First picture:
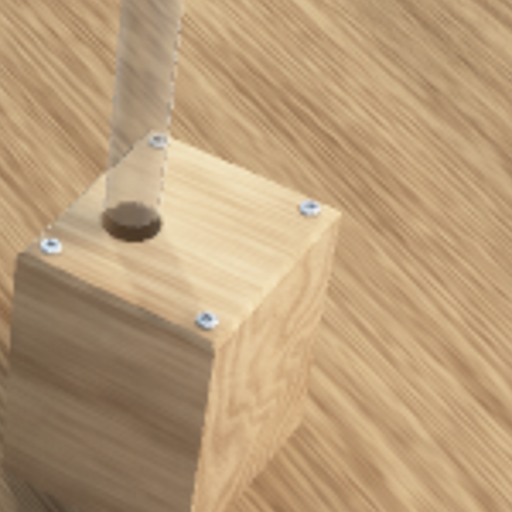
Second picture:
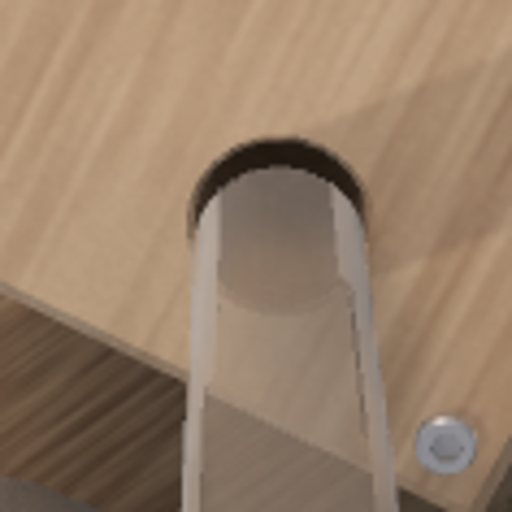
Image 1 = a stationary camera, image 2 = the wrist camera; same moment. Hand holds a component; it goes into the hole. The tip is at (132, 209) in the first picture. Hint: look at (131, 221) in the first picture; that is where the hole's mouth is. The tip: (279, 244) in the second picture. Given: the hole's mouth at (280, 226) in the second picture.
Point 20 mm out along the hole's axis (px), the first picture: (139, 152)
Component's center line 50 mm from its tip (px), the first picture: (149, 30)
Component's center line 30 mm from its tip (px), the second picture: (286, 415)
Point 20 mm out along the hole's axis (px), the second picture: (274, 327)
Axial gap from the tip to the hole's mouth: 3.5 mm
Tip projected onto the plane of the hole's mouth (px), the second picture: (280, 227)
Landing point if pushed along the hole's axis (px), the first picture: (130, 221)
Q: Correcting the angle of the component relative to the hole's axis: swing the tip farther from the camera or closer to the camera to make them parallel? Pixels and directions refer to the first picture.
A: Closer
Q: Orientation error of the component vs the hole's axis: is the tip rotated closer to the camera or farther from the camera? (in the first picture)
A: Farther
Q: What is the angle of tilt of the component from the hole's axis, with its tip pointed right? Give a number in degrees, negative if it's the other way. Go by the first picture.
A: +1
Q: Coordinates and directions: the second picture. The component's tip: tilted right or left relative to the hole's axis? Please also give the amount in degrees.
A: Left, 2°
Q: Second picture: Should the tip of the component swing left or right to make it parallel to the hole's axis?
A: Right
